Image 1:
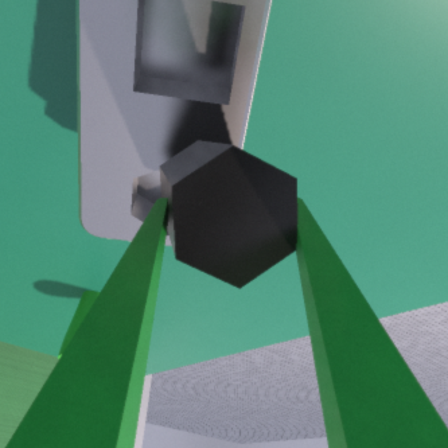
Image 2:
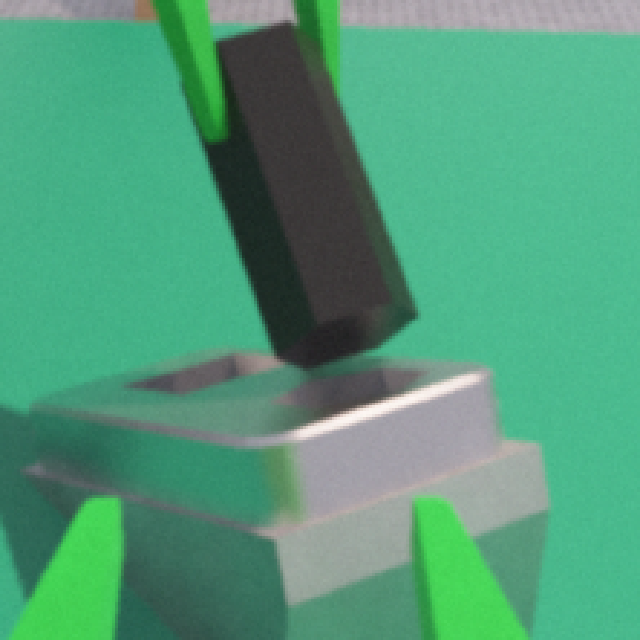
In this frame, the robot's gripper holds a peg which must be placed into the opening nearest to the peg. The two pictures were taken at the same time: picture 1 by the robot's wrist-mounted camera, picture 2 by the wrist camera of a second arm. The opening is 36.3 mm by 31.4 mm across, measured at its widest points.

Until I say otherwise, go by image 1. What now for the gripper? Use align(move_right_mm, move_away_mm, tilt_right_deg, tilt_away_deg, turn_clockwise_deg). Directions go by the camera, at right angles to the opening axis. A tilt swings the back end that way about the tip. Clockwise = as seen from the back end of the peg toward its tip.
align(-11.3, 14.7, -6, 27, 9)
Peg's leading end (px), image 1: (200, 186)
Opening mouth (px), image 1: (169, 202)
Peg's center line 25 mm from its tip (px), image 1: (209, 194)
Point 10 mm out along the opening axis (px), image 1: (167, 216)
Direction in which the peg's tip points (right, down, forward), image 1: [-0.15, -0.12, 0.98]
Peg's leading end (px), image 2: (348, 337)
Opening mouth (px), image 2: (349, 386)
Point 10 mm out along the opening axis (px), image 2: (341, 342)
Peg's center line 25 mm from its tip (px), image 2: (313, 240)
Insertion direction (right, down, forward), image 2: [0.20, 0.95, 0.23]
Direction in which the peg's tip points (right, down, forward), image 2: [0.31, 0.92, -0.23]
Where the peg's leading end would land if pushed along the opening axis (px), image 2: (353, 370)
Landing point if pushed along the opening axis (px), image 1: (201, 175)

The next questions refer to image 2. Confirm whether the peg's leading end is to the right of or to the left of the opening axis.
Right
